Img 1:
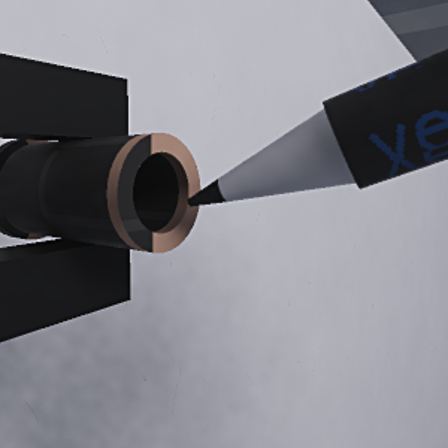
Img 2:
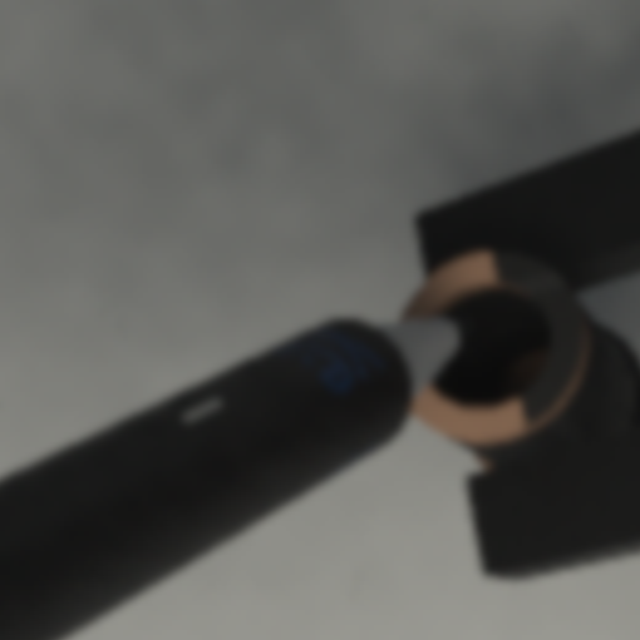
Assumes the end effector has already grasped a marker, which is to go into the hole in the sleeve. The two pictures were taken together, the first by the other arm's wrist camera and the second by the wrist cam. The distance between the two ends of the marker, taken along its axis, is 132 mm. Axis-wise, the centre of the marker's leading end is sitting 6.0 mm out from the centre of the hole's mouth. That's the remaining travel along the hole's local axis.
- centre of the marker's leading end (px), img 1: x=189, y=202
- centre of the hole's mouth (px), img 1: x=162, y=192
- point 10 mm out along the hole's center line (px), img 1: x=206, y=194
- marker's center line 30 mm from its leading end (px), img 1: x=367, y=134
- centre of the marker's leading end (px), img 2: x=467, y=322
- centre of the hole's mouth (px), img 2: x=484, y=346
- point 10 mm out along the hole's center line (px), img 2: x=464, y=328
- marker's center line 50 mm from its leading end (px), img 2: x=218, y=457
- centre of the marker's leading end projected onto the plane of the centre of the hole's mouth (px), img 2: x=479, y=333
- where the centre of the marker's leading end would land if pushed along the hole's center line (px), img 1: x=163, y=201
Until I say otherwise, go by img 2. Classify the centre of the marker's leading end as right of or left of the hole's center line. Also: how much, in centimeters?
left, 0.06 cm
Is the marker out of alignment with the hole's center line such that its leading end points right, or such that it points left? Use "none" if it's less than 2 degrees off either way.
right
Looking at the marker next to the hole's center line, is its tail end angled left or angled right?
left
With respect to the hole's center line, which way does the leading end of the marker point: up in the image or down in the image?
up
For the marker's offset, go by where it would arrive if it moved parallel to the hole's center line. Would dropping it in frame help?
Yes
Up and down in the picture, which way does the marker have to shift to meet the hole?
Down
